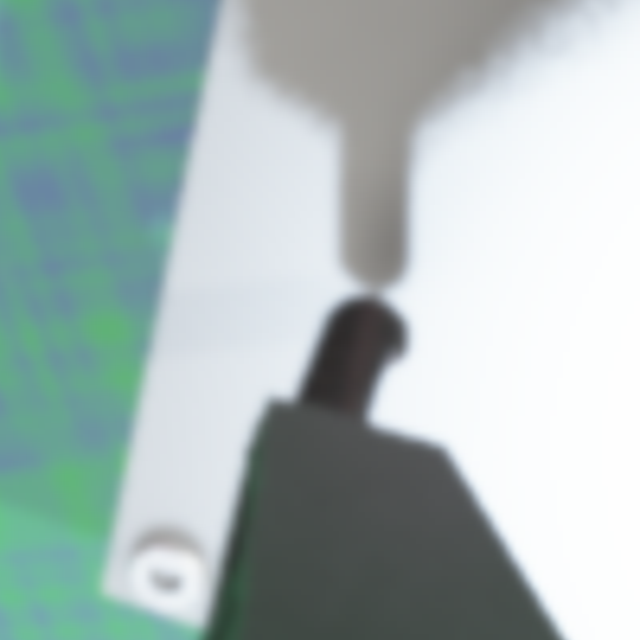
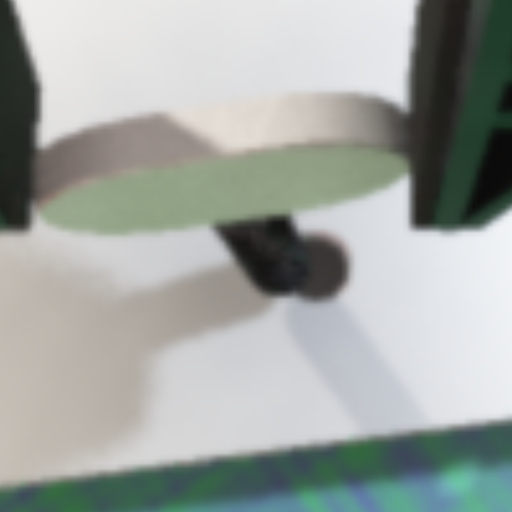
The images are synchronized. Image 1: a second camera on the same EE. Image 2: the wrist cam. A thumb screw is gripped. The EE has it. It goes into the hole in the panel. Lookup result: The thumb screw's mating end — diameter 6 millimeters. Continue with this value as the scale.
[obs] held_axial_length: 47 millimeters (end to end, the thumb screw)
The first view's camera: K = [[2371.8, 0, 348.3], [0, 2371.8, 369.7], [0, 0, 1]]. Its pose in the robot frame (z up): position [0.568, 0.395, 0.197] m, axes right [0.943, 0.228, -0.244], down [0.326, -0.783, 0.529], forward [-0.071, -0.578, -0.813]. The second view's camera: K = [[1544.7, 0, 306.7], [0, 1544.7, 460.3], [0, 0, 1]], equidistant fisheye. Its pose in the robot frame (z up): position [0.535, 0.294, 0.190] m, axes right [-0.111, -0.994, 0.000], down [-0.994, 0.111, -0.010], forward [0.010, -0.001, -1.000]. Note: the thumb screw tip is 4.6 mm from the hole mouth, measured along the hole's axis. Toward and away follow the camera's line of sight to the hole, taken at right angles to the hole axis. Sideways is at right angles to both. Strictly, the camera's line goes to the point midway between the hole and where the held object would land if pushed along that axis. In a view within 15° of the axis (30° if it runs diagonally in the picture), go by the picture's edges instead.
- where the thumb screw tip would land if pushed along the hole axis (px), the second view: [281, 273]
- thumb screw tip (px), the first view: [361, 328]
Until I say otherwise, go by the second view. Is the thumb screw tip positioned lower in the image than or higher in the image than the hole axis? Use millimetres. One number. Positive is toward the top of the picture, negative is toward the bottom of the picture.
-1
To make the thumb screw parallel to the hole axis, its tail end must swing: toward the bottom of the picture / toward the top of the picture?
down
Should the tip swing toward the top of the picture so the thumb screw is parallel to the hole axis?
yes
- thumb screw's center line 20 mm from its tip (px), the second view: [253, 221]
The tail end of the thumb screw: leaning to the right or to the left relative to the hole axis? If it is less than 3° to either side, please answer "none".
left
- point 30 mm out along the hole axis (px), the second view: [318, 213]
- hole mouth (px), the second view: [316, 267]
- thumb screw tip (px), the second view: [280, 267]
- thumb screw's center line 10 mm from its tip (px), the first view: [337, 392]
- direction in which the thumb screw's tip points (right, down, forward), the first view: [0.17, -0.48, 0.86]
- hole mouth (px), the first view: [368, 333]
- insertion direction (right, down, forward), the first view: [0.24, -0.53, 0.81]
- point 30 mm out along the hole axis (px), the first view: [263, 562]
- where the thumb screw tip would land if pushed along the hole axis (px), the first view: [375, 297]
